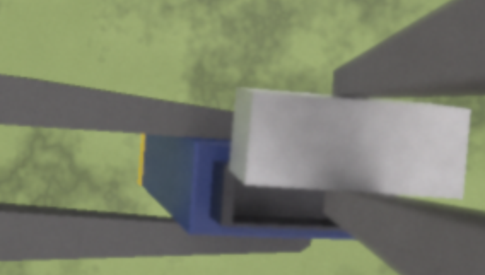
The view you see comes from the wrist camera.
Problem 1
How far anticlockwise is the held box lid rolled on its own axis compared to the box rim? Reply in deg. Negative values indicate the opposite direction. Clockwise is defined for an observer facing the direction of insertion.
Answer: -1
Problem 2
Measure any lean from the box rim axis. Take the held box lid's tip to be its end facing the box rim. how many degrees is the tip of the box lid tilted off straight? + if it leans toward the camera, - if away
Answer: -2°
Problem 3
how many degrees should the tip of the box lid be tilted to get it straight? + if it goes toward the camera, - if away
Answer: +2°
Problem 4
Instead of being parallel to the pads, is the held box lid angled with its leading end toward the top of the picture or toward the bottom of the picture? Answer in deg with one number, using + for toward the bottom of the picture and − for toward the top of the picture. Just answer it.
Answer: -4
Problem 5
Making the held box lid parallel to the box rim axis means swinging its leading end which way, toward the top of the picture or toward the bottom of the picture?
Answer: down
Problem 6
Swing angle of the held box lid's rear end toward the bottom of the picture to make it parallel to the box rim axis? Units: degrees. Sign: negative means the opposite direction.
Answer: -3
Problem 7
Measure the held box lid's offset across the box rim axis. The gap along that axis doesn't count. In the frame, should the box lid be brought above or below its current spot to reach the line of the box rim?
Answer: Below
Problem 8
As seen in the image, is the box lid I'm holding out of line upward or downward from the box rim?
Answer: upward
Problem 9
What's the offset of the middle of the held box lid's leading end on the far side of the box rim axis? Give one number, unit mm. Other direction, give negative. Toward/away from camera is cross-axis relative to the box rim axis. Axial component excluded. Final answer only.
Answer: 0.1
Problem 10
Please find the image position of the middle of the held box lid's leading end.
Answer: (331, 135)
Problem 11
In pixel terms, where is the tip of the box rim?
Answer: (310, 199)
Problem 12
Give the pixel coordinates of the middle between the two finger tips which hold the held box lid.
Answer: (341, 142)
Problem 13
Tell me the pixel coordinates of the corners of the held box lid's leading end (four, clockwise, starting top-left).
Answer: (236, 87), (429, 103), (423, 183), (229, 169)
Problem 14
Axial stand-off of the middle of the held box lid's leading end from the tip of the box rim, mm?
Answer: 1.4 mm
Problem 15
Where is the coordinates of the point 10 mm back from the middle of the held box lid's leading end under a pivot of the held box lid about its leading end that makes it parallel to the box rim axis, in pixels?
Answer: (348, 138)
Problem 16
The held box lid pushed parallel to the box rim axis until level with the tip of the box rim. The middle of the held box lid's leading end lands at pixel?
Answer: (328, 135)
